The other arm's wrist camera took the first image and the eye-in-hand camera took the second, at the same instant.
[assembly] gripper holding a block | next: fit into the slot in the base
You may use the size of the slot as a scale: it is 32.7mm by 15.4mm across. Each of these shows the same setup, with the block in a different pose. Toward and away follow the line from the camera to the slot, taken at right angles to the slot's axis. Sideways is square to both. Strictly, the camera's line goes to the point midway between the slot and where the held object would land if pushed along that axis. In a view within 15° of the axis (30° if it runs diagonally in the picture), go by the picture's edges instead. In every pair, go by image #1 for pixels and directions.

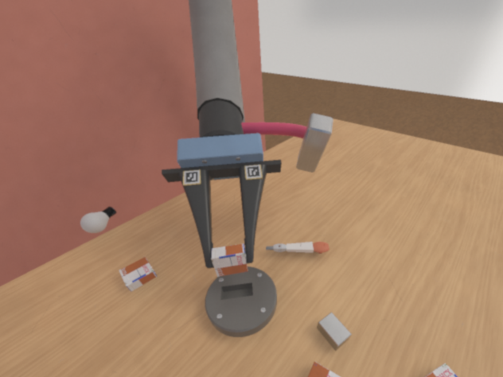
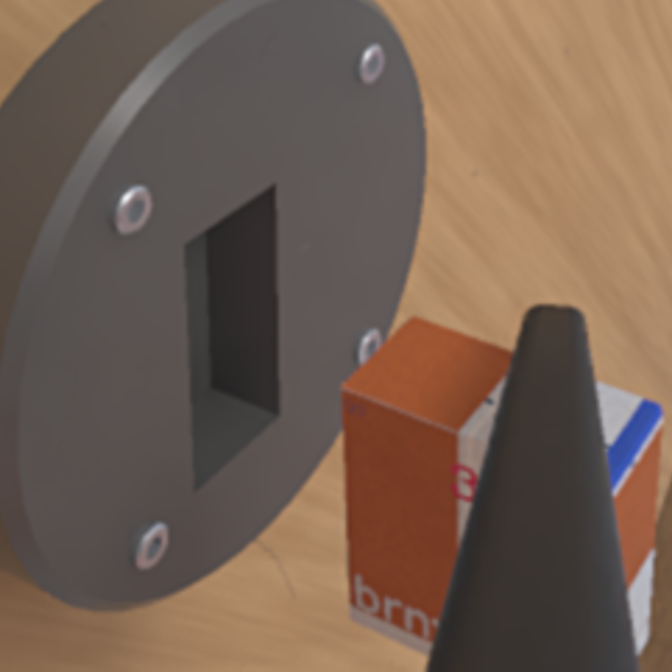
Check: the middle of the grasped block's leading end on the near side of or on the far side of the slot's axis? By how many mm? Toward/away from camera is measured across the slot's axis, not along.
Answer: far side, 9.0 mm
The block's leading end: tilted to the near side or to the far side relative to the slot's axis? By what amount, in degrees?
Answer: 0°
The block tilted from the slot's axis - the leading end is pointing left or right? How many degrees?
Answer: 0°
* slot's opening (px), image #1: [237, 290]
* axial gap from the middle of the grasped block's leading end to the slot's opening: 25.8 mm

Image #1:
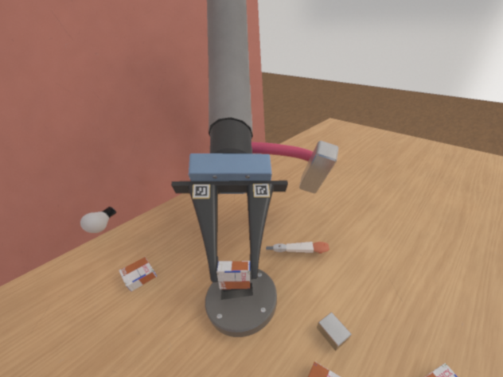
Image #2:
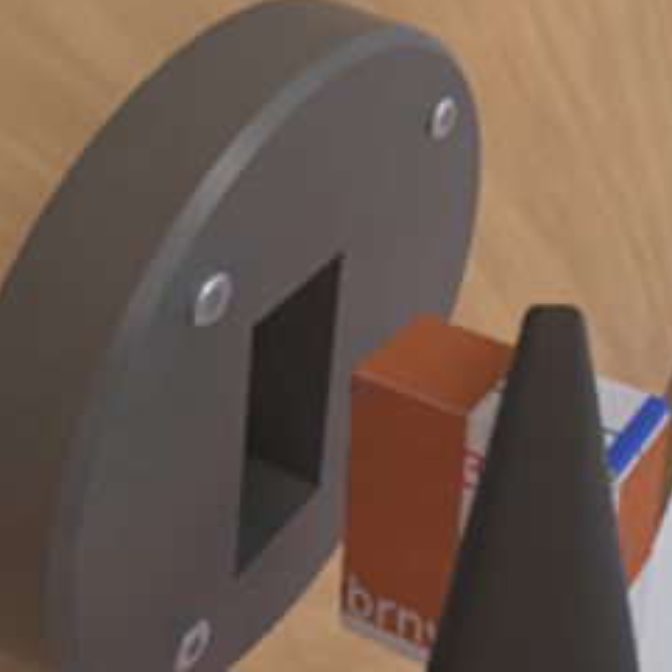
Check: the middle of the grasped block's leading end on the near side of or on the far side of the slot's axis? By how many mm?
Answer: far side, 1.1 mm
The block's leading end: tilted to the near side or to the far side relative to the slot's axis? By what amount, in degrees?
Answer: near side, 1°
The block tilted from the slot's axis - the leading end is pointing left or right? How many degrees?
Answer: left, 6°
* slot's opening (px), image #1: [237, 290]
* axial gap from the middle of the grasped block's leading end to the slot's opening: 11.7 mm

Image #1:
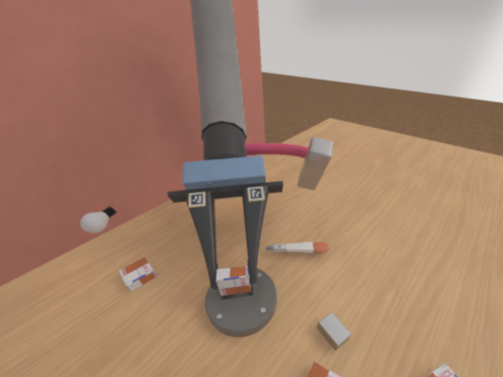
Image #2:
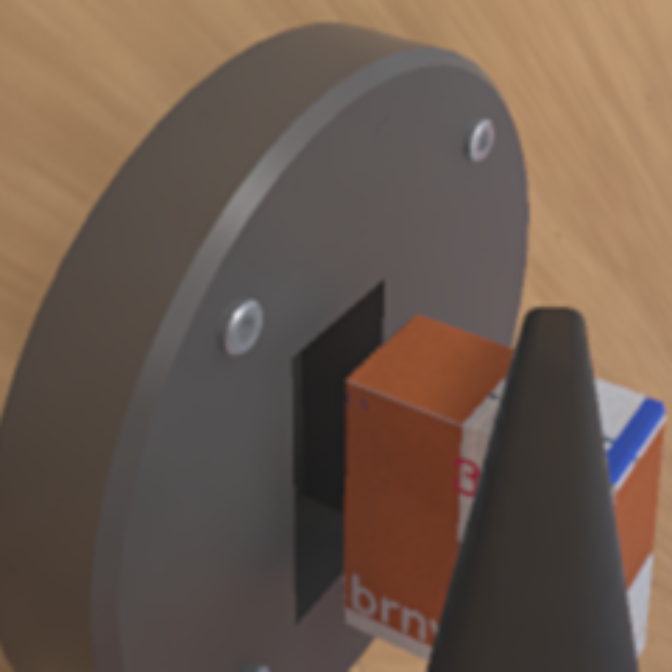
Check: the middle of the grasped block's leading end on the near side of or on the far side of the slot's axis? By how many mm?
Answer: 0.0 mm
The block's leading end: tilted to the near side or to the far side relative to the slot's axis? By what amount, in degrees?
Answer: 0°
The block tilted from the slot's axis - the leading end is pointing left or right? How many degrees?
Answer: 0°
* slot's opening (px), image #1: [237, 290]
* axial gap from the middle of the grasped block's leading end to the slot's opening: 4.6 mm
